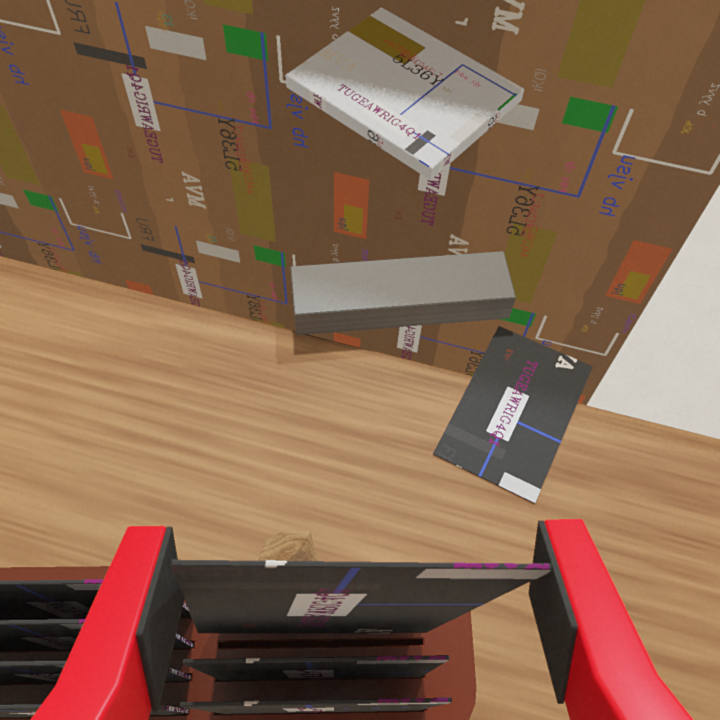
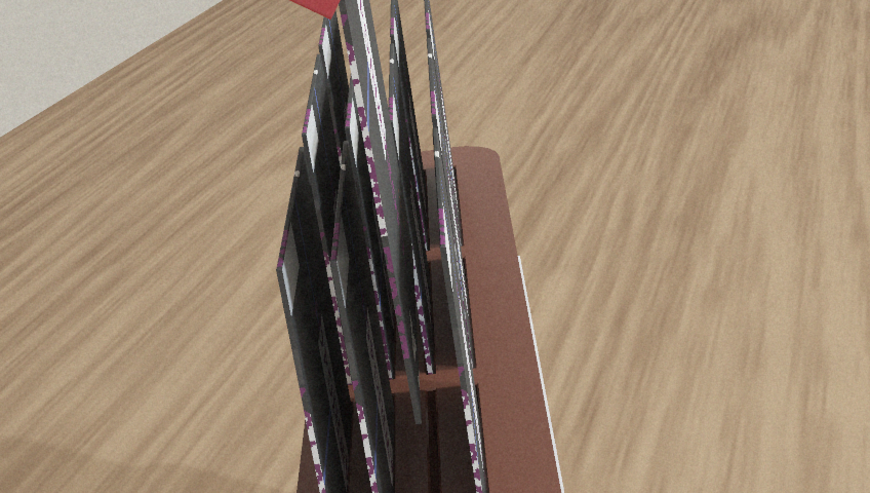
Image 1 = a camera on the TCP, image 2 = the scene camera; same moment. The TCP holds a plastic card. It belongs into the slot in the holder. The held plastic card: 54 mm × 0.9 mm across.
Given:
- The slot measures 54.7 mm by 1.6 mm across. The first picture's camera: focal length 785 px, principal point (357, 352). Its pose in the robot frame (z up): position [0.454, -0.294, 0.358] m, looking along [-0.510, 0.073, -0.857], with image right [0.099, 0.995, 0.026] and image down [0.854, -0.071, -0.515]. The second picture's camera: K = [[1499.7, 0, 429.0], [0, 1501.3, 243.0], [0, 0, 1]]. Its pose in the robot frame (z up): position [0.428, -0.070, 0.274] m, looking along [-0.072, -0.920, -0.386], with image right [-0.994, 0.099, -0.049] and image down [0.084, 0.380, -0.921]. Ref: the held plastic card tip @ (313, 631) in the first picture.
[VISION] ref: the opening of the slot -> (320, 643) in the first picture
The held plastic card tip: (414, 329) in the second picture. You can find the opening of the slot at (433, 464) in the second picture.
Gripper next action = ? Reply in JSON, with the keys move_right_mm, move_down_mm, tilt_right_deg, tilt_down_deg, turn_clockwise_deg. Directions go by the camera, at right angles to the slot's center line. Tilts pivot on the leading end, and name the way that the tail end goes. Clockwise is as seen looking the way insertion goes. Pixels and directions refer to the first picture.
{"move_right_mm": 1.3, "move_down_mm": 0.2, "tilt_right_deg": -6, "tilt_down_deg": 0, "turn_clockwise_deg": 0}
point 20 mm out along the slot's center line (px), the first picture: (319, 635)
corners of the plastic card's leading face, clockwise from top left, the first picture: (204, 629), (419, 629), (419, 633), (204, 633)
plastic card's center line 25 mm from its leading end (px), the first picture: (324, 618)
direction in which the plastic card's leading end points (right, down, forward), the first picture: [-0.14, 0.43, 0.89]
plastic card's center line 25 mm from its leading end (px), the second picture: (390, 198)
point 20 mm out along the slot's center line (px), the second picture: (417, 362)
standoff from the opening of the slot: 25.5 mm
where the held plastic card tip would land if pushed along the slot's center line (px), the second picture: (435, 460)
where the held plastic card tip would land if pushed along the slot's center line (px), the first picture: (316, 642)
